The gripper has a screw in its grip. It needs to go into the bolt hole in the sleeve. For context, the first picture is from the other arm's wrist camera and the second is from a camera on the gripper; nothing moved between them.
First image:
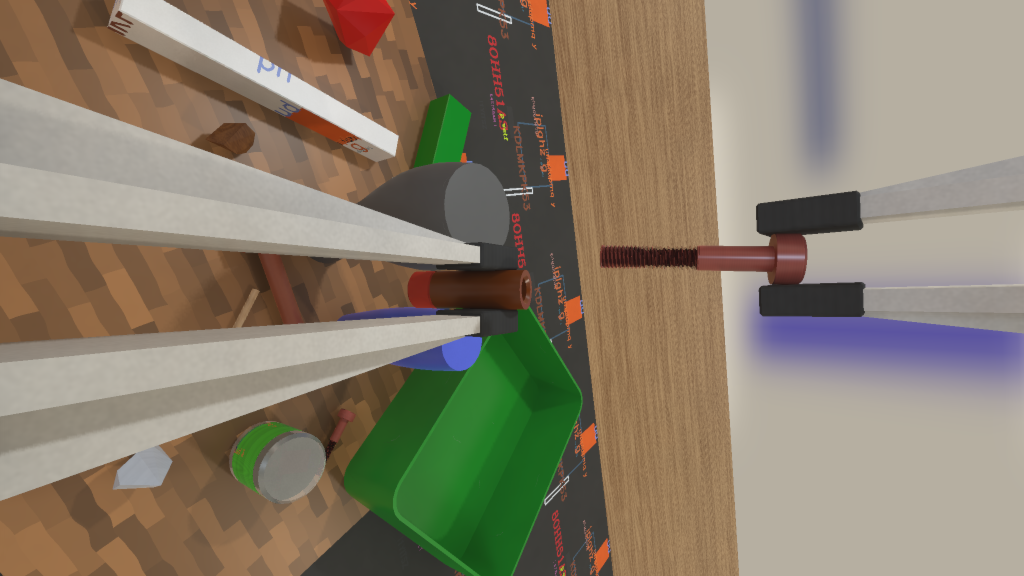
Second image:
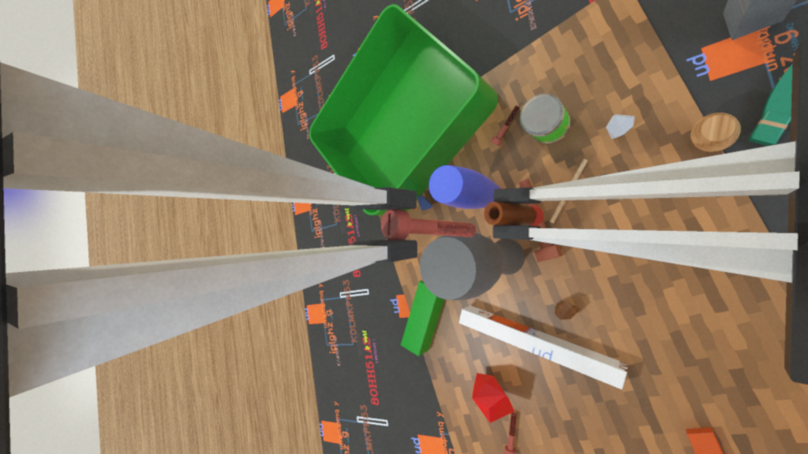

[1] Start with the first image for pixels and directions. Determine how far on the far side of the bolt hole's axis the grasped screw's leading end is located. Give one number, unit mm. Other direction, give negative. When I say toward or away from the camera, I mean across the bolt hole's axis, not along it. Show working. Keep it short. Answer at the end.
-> The first image: leading end at [601, 256], bolt hole at [526, 289]
The second image: leading end at [471, 230], bolt hole at [492, 213]
Let g be the gap along the axis, d the offset away from the first image's camera, and s the offset downward in the first image
s ≈ -8.5 mm
In the first image it looks 18.9 mm out along the axis: 0.95 g + 0.3 d + 0.01 s = 18.9
In the second image it looks 8.5 mm out along the axis: 0.63 g + 0.78 d + 0.08 s = 8.5
Solving: g = 21.8 mm, d = -5.9 mm
=> -5.9
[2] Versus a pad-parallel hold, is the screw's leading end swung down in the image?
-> No
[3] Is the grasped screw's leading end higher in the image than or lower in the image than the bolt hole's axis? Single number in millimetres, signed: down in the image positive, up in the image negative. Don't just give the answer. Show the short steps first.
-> Leading end at [601, 256], bolt hole at [526, 289]
Gap along the axis ≈ 21.8 mm
Pushed straight in, it lands at [519, 258]
Its miss has a component of 31.1 px up in the image
Scale that way ≈ 3.66 px/mm
Offset = 31.1 / 3.66 = 8.5 mm
=> -8.5
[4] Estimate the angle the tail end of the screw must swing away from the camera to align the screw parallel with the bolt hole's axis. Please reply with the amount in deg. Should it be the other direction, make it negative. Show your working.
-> If it were straight, the screw would be seen about 82° from end-on
It's seen about 82° from end-on
Its tail end leans 82 - 82 = 0°
=> 0
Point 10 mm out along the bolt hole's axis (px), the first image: [561, 289]
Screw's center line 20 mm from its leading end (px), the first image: [686, 257]
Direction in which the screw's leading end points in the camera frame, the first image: [-0.94, -0.04, 0.33]
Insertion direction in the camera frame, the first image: [-0.94, 0.00, 0.33]
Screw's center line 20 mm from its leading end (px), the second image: [437, 227]
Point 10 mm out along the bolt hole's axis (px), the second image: [479, 212]
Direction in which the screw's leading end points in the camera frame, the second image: [0.79, 0.05, 0.61]
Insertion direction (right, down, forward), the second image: [0.80, 0.02, 0.61]
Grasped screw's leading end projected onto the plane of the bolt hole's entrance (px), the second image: [503, 230]
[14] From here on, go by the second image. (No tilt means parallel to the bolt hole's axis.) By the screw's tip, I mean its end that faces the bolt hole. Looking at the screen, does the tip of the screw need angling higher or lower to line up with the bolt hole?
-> Higher
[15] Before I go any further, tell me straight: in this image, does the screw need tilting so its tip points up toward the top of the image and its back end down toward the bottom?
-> Yes
